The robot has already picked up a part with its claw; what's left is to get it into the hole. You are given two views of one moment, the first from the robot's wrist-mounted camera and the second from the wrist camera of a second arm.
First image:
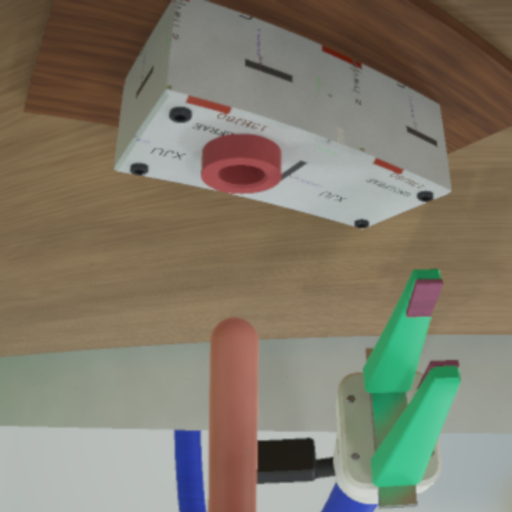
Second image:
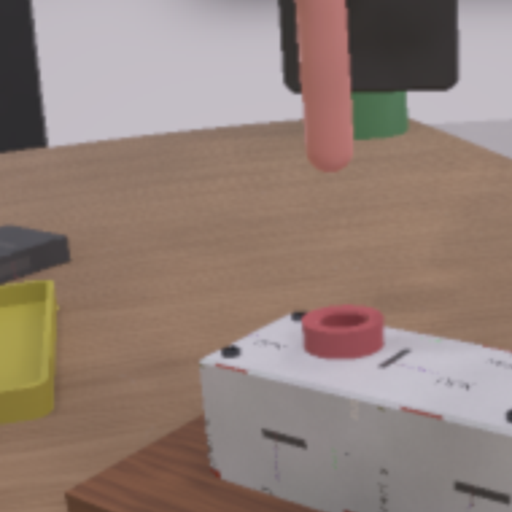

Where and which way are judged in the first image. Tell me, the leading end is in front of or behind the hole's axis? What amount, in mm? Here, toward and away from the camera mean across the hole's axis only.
behind, 0.1 mm
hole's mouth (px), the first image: x=241, y=177
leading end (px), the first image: x=234, y=318
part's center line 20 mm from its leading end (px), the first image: x=233, y=407
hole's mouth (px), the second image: x=342, y=318
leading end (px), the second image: x=330, y=171
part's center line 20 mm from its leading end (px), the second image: x=325, y=84
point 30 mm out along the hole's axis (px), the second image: x=336, y=193
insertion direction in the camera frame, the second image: [0.07, 0.92, 0.39]
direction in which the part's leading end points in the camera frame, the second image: [0.07, 0.92, 0.38]
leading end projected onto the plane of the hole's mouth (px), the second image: x=338, y=318
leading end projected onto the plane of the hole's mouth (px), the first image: x=237, y=177
